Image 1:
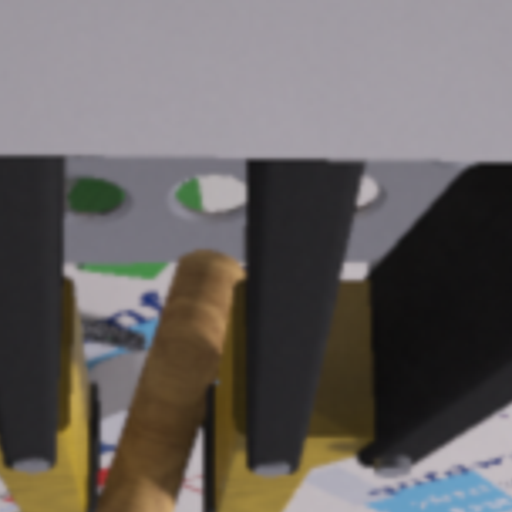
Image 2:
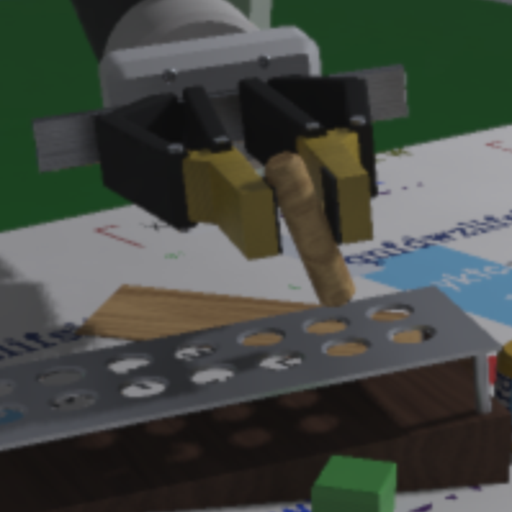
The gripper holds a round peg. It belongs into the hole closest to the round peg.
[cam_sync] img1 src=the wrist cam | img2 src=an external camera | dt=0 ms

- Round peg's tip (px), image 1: (217, 259)
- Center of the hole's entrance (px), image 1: (212, 200)
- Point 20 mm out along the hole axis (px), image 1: (212, 307)
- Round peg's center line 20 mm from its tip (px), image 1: (179, 373)
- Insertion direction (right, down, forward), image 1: [0.01, -0.97, 0.25]
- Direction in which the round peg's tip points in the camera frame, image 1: [0.31, -0.95, 0.09]
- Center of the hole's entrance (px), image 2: (346, 346)
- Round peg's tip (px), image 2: (339, 299)
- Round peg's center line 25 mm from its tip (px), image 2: (312, 236)
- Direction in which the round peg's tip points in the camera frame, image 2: [0.32, 0.77, 0.56]
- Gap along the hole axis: 14 mm
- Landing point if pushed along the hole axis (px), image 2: (343, 340)
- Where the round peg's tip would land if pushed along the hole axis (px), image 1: (217, 184)

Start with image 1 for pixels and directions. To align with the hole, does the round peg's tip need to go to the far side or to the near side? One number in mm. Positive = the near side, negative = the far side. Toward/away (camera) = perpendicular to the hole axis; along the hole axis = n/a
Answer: -5

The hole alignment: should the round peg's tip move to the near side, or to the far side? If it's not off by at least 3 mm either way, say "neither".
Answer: Far side

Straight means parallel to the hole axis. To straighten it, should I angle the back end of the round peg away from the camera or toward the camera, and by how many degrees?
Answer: Toward the camera, 8 degrees
